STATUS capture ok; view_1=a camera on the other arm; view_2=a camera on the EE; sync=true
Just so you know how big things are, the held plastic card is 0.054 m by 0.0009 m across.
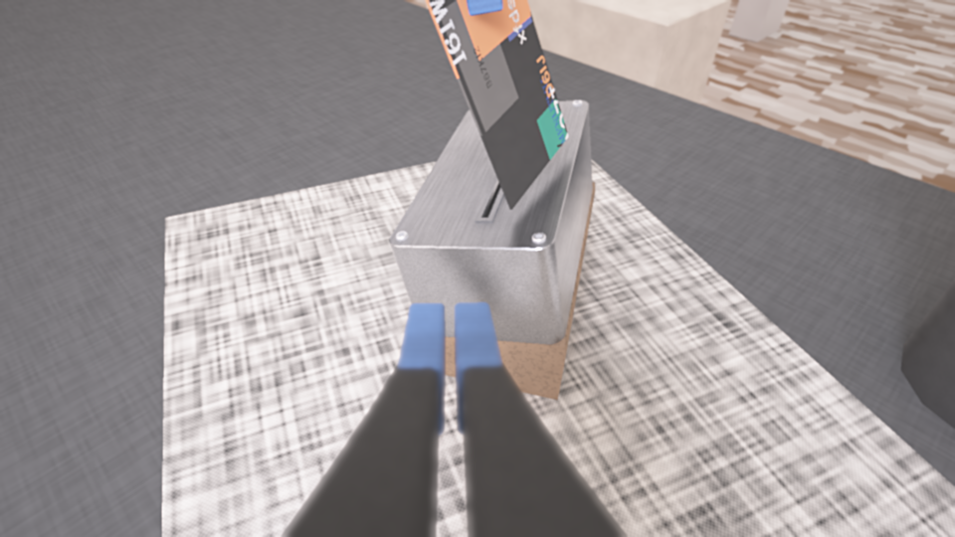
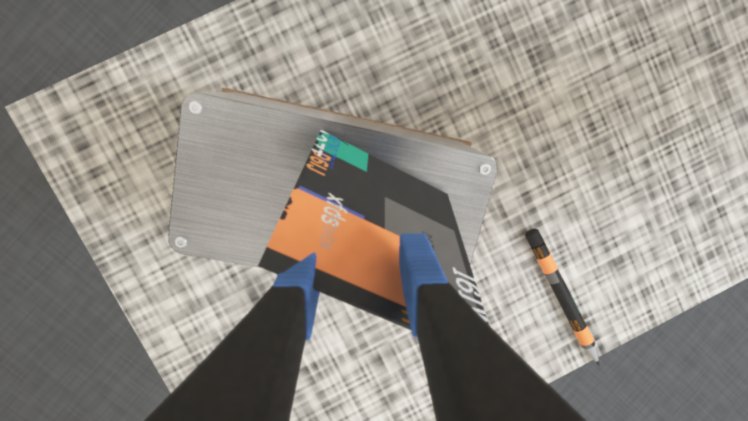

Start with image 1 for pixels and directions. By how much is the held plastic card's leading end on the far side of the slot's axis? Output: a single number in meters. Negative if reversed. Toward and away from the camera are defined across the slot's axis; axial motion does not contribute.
-0.0053

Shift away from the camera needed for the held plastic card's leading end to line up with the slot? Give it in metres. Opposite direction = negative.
0.0053

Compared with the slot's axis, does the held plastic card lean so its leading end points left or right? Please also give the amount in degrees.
right, 11°

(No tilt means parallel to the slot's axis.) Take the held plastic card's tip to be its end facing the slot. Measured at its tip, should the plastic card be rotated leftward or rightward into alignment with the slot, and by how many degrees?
Leftward, 11°

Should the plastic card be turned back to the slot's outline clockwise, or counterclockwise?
counterclockwise

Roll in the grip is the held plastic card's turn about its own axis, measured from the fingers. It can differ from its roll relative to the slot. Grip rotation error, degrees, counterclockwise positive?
-27°

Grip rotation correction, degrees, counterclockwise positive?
+27°

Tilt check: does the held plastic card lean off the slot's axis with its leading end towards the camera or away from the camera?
towards

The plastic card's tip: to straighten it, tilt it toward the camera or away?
Away, by 4°.
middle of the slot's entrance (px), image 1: [501, 178]
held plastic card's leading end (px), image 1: [541, 170]
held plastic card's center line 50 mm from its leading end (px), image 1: [499, 48]
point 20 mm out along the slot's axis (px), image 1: [493, 134]
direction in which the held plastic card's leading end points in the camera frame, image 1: [0.36, 0.76, 0.54]
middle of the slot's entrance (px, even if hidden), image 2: [374, 204]
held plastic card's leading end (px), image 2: [385, 163]
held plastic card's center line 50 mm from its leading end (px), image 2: [386, 229]
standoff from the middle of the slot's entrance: 0.0036 m
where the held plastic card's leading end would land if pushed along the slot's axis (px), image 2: [385, 162]
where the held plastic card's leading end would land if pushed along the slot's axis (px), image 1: [542, 178]

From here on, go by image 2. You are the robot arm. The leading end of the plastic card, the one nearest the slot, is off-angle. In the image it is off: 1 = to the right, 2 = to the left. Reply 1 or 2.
1

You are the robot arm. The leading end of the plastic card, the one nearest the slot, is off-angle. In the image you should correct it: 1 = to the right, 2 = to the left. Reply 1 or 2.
2
